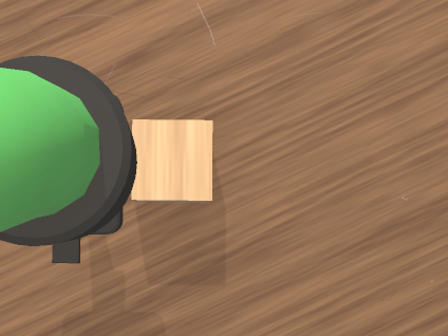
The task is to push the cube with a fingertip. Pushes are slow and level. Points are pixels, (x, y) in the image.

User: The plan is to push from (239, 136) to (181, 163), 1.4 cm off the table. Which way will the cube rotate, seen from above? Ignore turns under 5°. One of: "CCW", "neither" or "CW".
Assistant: neither
